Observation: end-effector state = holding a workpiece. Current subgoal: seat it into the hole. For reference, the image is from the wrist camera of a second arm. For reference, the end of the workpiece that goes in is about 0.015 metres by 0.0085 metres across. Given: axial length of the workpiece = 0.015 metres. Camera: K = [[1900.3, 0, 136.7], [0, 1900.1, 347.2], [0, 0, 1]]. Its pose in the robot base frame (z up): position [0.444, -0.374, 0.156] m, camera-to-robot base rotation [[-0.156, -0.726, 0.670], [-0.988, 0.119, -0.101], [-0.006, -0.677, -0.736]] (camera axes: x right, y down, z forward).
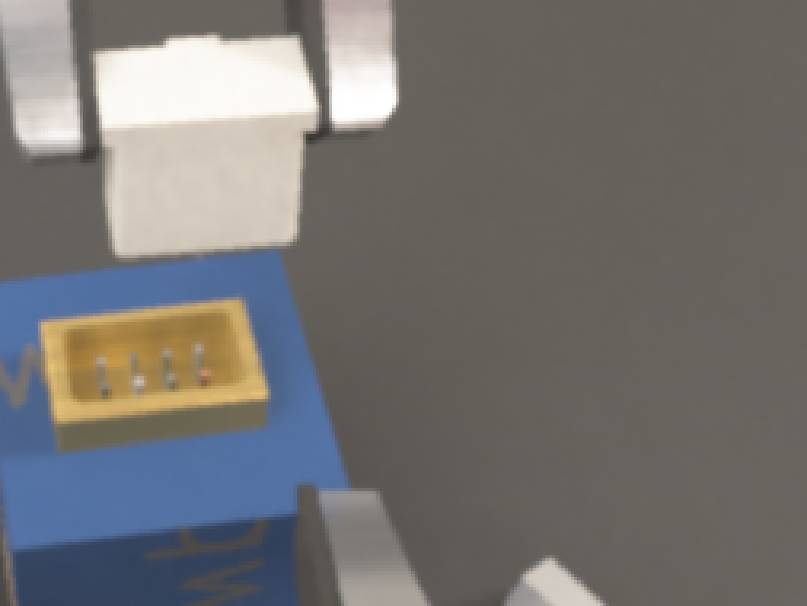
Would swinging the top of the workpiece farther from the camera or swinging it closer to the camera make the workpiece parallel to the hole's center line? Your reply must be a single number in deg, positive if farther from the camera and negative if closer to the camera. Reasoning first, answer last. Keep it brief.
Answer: If it were straight, the workpiece would be seen about 47° from end-on
It's seen about 47° from end-on
Its top leans 47 - 47 = 0°
Answer: 0
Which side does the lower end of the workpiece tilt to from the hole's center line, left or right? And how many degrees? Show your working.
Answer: Lower end at (199, 217)
10 mm back along its center line: (201, 125)
If it were straight, that would be at (201, 125)
The difference has a component of 0.0 px right
At about 12.59 px/mm, that's 0.0 / 12.59 = 0.0 mm
Its top leans asin(0.0 / 10) = 0° that way
Answer: 0 deg
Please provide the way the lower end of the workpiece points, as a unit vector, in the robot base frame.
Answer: [0.00, 0.00, -1.00]
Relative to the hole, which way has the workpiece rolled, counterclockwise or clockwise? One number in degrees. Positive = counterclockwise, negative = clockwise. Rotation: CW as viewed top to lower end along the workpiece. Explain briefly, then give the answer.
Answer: Across its lower end, its midline runs from (109, 224) to (288, 209)
Matched to the hole, that would run from (110, 227) to (287, 207)
So it's rolled about 2° clockwise
Answer: -2
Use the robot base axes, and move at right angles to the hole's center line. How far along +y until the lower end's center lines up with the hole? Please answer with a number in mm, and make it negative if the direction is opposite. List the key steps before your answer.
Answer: Move right ≈ -3.9 mm, along [-0.18, -0.98, 0.00]
Move farther from the camera ≈ -0.8 mm, along [0.98, -0.18, 0.00]
y: -3.9 × -0.98 + -0.8 × -0.18 = 4.0 mm
Answer: 4.0
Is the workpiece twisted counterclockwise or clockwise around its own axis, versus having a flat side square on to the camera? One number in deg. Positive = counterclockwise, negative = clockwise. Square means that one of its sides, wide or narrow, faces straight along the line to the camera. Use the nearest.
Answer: 9
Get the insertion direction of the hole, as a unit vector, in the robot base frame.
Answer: [0.00, 0.00, -1.00]
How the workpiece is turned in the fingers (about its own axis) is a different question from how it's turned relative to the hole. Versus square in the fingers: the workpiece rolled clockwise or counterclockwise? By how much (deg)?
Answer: 0 deg
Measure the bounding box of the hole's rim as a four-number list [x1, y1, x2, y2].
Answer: [59, 309, 248, 404]
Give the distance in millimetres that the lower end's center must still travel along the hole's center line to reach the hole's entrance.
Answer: 16.4 mm
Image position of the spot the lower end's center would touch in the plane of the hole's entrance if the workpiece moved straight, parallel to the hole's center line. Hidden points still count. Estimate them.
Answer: (196, 350)
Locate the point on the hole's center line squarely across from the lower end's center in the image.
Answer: (152, 223)
